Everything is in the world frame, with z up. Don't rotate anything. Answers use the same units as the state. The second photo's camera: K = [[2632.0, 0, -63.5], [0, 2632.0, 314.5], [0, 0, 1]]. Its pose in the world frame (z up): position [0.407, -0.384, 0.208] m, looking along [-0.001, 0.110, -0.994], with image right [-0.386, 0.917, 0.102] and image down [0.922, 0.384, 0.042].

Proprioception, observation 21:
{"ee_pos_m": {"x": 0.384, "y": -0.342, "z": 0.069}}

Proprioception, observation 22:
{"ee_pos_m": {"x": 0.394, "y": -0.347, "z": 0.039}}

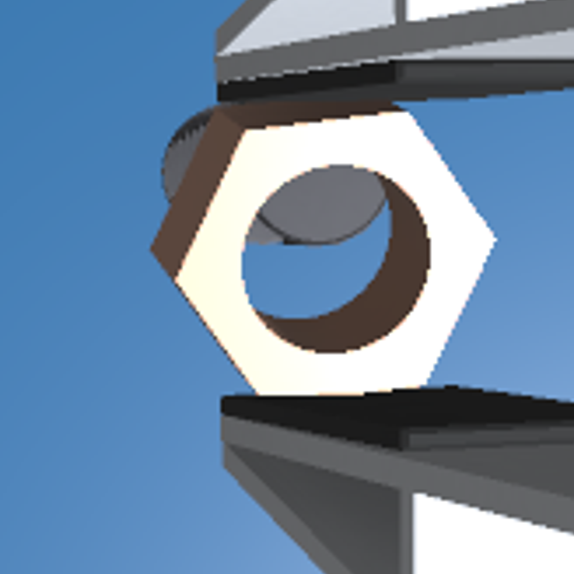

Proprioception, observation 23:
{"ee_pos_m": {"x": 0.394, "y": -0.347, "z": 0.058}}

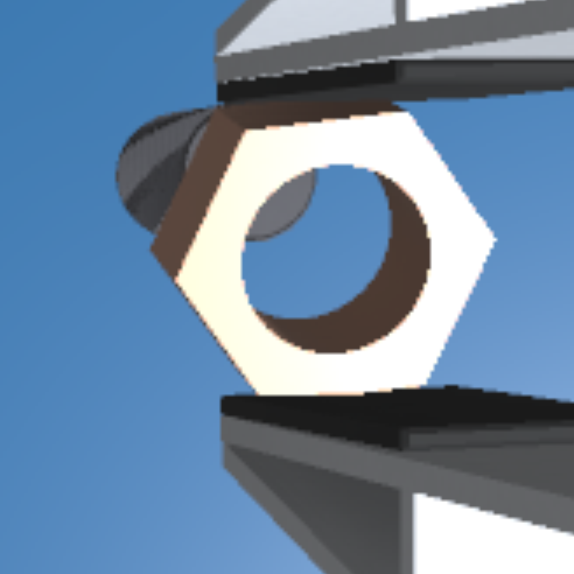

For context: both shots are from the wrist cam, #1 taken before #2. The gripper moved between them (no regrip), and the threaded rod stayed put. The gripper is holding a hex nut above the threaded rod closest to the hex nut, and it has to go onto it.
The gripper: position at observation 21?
{"x": 0.384, "y": -0.342, "z": 0.069}
